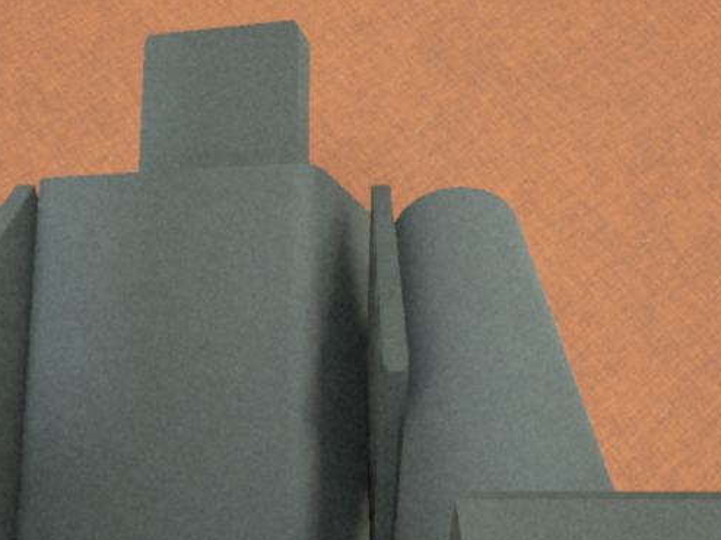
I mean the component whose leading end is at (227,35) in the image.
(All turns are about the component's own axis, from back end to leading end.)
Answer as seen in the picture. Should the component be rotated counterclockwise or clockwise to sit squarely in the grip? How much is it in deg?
clockwise, 13°

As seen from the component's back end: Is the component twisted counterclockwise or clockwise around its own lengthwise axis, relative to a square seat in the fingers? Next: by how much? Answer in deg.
counterclockwise, 13°

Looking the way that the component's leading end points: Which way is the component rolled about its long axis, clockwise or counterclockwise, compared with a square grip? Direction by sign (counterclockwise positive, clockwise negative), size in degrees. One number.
13

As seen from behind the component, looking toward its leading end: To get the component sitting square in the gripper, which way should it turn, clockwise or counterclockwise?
clockwise
